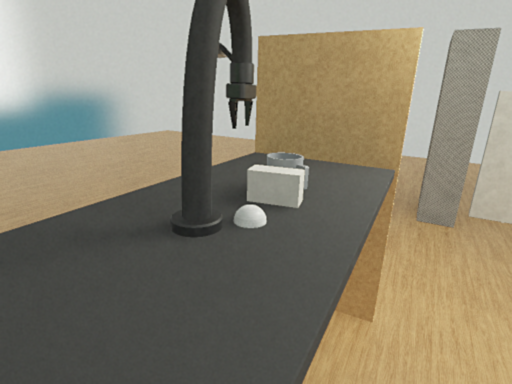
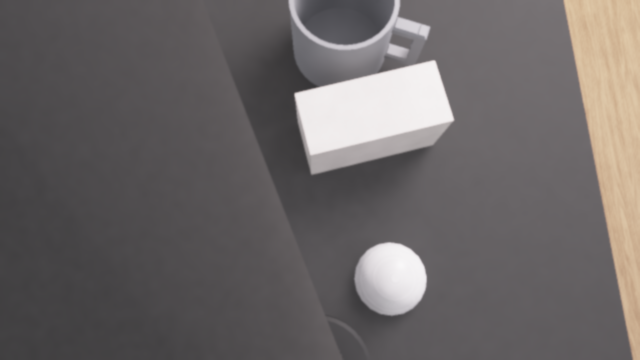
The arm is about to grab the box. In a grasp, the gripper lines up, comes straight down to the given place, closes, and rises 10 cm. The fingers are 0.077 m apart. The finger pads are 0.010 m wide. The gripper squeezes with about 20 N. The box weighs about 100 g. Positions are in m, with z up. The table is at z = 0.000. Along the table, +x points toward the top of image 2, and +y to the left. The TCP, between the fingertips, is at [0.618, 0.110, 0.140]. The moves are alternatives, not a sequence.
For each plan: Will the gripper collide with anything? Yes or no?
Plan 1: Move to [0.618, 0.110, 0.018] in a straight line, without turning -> No
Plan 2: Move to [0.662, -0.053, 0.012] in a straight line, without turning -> Yes
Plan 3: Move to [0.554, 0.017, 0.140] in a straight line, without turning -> No
